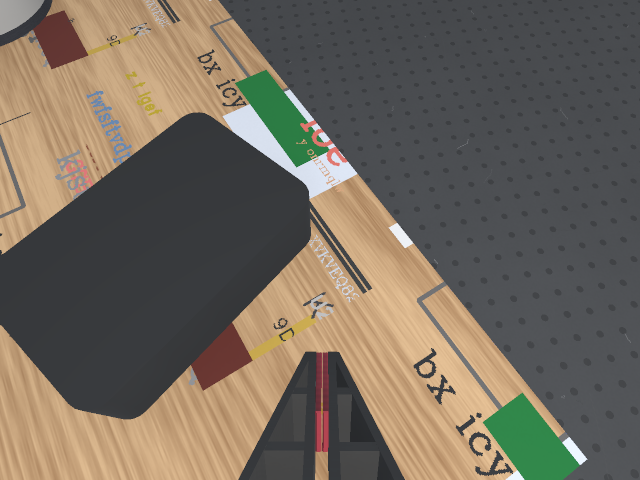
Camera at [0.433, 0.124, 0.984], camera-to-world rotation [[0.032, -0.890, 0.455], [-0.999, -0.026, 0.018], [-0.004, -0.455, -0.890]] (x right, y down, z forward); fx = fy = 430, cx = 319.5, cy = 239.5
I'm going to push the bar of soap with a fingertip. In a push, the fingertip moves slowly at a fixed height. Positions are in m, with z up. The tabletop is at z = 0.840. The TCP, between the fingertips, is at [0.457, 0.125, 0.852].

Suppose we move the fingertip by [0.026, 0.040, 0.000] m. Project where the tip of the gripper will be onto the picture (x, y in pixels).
[201, 286]

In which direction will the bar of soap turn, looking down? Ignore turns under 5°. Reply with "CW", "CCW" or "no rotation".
no rotation
